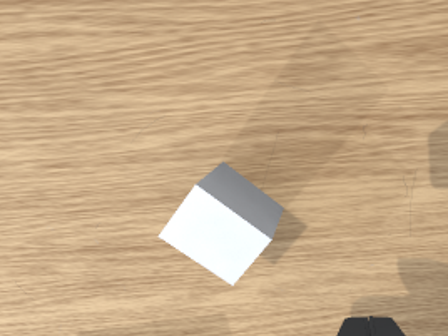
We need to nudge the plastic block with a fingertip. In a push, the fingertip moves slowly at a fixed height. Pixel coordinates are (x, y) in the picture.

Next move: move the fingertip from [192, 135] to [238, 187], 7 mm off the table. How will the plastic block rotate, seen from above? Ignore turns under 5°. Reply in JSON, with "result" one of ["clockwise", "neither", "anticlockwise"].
{"result": "clockwise"}
